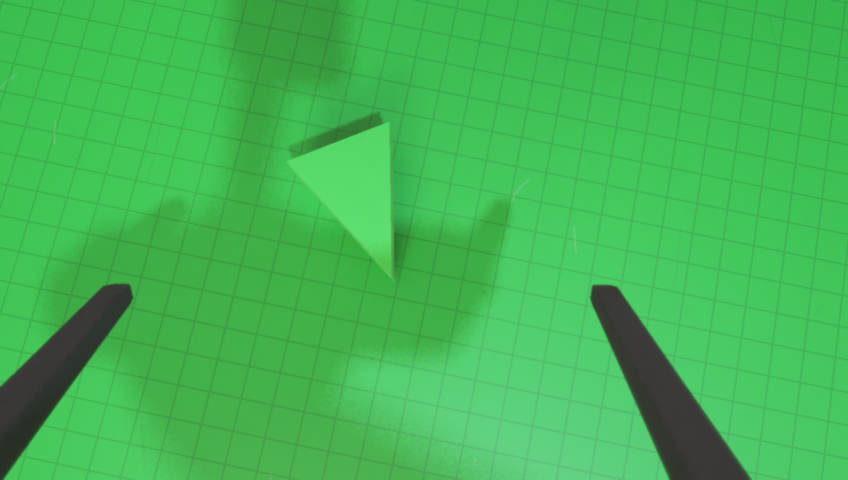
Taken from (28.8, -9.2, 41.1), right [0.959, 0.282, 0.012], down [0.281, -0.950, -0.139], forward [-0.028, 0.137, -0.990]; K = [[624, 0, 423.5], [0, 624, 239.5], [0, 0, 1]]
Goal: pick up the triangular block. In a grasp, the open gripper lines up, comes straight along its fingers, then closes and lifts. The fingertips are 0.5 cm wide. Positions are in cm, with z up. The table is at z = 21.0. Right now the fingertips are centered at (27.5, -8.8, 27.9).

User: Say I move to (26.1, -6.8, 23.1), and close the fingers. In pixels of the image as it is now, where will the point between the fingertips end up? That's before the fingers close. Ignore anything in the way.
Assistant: (352, 220)

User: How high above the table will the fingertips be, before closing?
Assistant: 2.1 cm

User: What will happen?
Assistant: It's held firmly, and lifts cleanly.
